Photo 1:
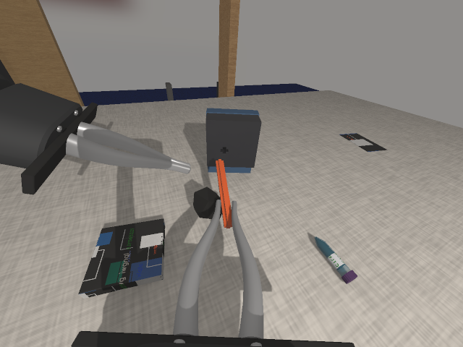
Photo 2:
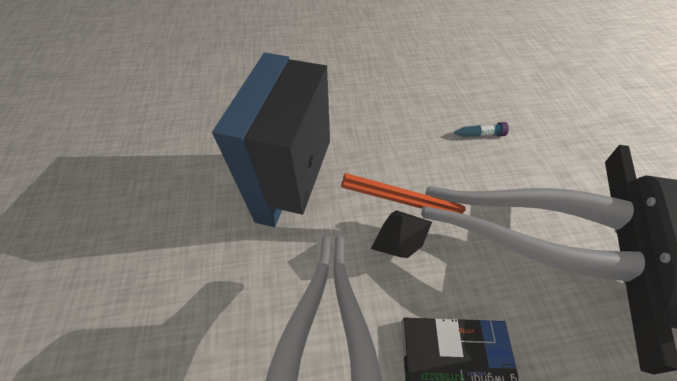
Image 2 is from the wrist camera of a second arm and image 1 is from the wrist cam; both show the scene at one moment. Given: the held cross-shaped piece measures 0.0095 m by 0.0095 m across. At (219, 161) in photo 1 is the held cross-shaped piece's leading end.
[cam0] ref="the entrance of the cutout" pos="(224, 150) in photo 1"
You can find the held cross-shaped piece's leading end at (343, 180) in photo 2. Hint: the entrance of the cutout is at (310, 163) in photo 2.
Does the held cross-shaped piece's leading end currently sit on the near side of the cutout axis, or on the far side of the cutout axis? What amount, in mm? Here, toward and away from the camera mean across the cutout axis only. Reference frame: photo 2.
Near side, 2 mm

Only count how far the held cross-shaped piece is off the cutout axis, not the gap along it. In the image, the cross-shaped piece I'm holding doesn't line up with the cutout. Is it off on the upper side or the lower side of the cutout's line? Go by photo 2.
lower

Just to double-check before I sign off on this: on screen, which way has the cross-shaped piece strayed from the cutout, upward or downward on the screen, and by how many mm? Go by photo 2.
Downward, 6 mm

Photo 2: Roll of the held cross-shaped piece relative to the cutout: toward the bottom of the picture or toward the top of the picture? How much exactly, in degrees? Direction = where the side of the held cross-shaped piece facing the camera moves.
Can't tell exactly from this view: probably between 11° up and 21° down. I'd look again from closer, or from another side.

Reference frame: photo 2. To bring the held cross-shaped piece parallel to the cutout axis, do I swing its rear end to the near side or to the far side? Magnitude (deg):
Near side, 18°

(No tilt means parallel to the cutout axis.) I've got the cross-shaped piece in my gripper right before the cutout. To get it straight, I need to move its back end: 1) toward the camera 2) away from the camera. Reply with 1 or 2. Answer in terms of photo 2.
1

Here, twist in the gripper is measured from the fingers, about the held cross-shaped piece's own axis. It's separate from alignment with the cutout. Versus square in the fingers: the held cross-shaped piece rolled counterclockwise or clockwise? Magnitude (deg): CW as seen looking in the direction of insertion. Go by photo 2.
Unclear from this view: probably between 11° clockwise and 20° counterclockwise. I'd look again from closer, or from another side.
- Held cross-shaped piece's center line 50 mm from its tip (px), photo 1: (224, 196)
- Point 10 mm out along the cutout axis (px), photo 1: (224, 154)
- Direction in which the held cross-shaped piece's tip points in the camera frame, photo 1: [-0.15, -0.80, 0.58]
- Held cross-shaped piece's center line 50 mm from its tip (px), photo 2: (416, 199)
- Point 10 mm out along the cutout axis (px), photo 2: (325, 166)
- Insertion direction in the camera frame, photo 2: [-0.97, -0.21, 0.13]
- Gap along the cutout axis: 23 mm
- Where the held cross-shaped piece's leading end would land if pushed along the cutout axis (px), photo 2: (307, 172)
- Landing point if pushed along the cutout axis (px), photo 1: (219, 151)
